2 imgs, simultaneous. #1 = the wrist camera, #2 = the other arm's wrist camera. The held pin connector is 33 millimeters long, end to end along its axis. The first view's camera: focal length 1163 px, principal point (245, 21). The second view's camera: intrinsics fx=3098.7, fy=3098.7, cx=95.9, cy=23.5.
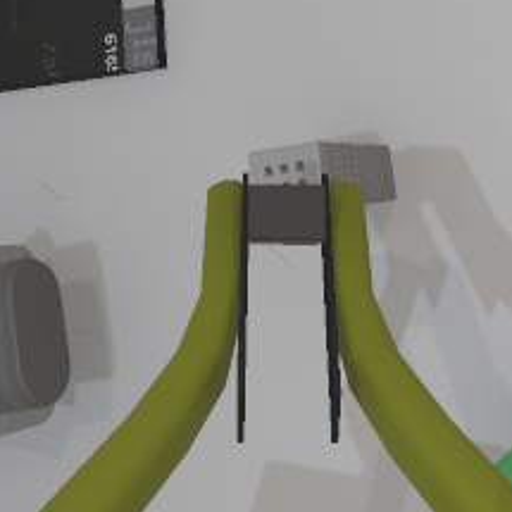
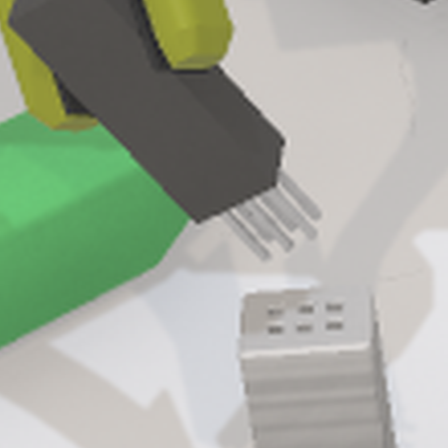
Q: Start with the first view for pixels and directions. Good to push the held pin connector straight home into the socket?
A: Not yet. Tilt the held pin connector's tail end 3° down in the image and 29° farther from the camera, pivoting on its tip. Roll it 7° counterclockwise, as seen from its tail end. Move the held pin connector 6.2 mm up in the image and 1.3 mm farther from the camera. Then push it straight in.
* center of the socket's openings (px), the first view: (284, 177)
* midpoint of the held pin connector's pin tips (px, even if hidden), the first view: (282, 223)
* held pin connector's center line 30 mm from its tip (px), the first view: (286, 213)
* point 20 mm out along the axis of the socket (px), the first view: (210, 178)
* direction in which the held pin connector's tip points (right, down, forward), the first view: [0.02, 0.21, 0.98]
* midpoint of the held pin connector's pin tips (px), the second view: (292, 237)
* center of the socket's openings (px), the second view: (305, 317)
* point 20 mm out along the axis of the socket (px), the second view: (273, 125)
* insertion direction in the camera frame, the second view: [0.17, 0.83, 0.53]
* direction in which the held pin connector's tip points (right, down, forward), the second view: [0.62, 0.68, 0.39]
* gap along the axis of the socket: 3.8 mm
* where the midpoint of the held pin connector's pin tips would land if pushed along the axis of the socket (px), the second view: (298, 272)
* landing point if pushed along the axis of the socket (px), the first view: (295, 222)
